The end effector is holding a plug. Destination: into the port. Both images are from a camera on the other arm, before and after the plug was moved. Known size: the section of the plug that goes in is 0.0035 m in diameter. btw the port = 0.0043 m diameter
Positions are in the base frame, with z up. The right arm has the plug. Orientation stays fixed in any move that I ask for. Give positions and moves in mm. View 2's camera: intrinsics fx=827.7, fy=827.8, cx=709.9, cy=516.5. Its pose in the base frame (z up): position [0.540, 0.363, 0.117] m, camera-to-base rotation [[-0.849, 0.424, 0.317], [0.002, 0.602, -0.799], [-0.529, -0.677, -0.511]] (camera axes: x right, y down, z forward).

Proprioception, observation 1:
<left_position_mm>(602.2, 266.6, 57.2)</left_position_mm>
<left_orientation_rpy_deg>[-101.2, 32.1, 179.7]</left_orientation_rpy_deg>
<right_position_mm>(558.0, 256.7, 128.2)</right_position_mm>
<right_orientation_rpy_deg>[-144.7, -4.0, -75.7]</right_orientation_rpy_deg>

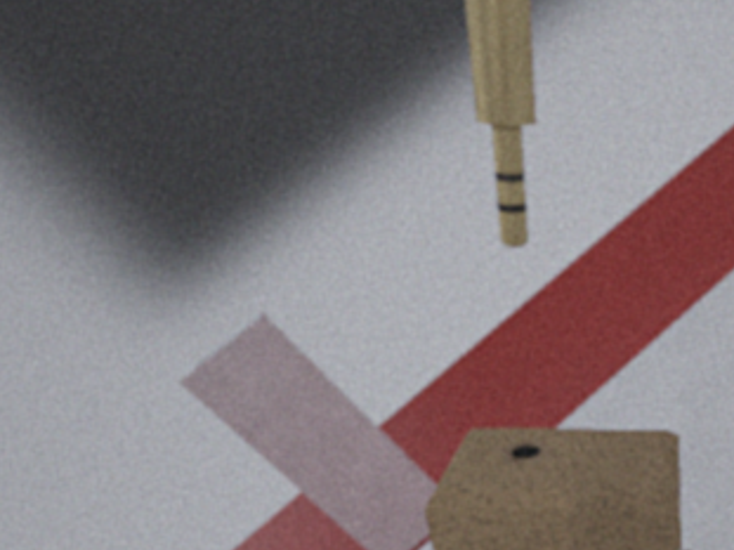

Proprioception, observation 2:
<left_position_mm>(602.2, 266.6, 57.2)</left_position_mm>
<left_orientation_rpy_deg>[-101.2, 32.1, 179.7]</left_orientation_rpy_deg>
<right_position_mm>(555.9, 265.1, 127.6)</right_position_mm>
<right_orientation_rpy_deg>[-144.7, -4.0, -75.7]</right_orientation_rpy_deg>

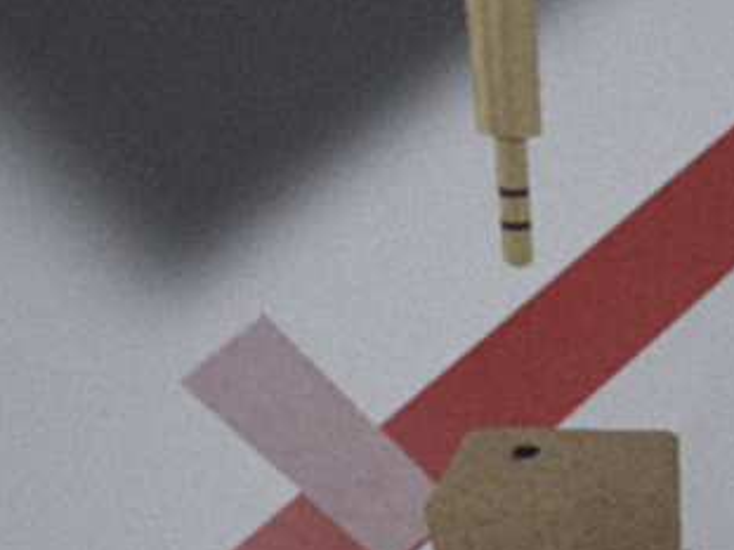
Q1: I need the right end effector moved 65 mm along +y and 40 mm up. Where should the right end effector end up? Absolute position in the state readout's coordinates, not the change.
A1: (555.9, 330.1, 167.6)
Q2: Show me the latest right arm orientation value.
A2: [-144.7, -4.0, -75.7]
